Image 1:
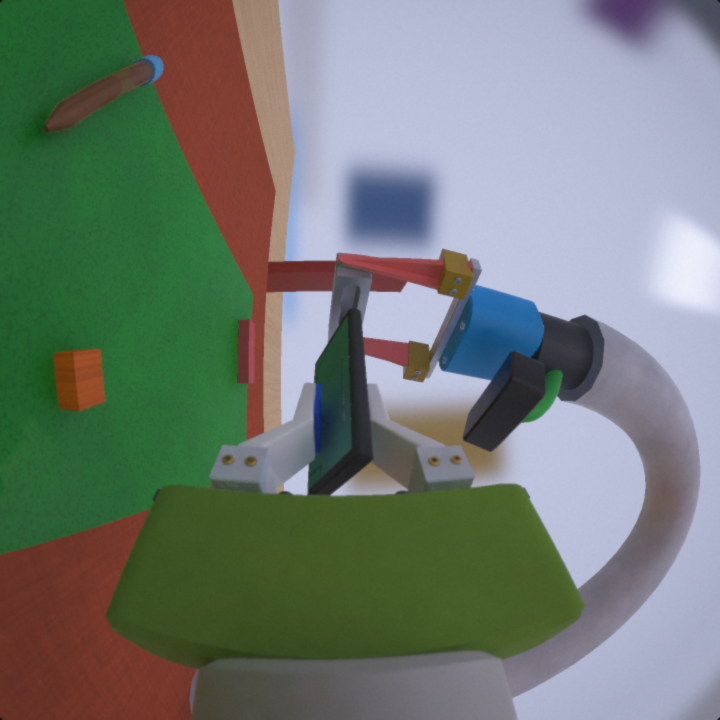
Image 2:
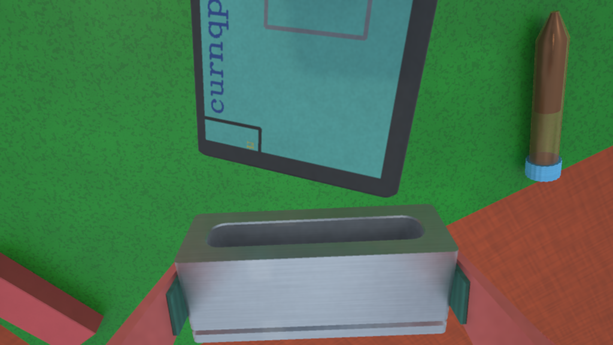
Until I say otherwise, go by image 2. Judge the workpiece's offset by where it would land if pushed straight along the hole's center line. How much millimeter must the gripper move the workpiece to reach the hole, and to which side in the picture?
4.8 mm to the right

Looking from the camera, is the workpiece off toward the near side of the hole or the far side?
Far side

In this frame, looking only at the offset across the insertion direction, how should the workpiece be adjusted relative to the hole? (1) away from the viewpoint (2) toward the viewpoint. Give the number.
2

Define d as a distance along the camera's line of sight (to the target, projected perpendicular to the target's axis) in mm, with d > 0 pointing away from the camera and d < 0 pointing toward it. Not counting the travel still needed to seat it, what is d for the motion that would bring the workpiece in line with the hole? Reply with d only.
-6.3

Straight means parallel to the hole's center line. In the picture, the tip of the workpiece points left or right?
left

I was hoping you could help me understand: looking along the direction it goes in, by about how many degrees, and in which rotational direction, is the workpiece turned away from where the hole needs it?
21° clockwise

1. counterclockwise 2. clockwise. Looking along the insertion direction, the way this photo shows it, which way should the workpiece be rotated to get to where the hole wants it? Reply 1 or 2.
1

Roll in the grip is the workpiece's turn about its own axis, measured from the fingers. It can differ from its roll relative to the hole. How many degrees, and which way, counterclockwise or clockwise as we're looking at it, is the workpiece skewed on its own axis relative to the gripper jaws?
26 degrees clockwise

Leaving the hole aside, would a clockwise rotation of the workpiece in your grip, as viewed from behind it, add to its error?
Yes
